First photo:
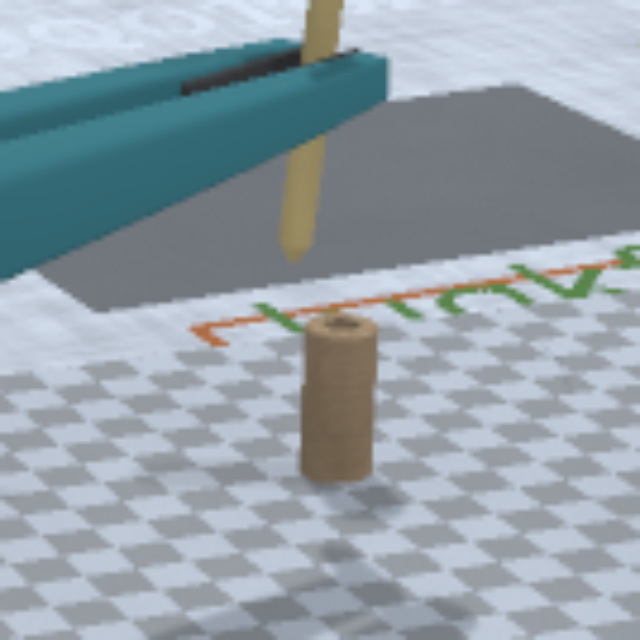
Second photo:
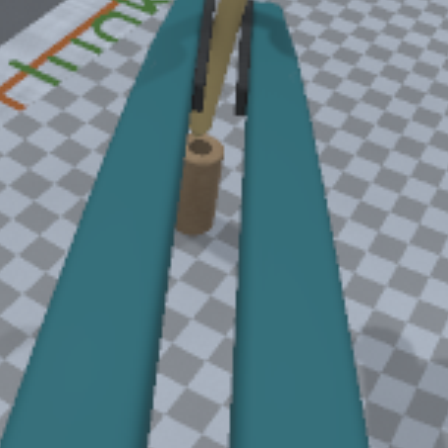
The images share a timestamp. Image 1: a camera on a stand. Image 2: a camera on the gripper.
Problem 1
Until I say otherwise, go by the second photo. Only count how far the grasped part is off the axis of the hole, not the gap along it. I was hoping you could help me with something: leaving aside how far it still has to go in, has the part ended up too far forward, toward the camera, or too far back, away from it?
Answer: forward
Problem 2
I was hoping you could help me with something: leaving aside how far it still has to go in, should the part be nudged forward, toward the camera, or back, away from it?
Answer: back
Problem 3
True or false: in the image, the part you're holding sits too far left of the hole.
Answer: True
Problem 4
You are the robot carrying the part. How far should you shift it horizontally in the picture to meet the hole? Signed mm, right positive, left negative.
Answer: +1.2 mm
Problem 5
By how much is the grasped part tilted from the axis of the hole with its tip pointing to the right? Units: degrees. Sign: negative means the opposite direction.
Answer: -6.0
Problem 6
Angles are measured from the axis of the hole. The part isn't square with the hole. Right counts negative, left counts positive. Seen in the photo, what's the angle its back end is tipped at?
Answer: -6.0°
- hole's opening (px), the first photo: [341, 324]
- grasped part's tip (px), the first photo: [292, 261]
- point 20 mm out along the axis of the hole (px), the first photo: [347, 195]
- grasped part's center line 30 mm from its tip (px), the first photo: [317, 66]
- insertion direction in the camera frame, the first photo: [0.01, 0.91, 0.42]
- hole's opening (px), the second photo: [200, 147]
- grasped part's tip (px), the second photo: [196, 135]
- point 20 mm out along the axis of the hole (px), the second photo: [209, 77]
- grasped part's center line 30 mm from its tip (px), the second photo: [228, 18]
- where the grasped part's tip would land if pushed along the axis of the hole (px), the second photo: [190, 178]
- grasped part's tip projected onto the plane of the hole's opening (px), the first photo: [289, 340]
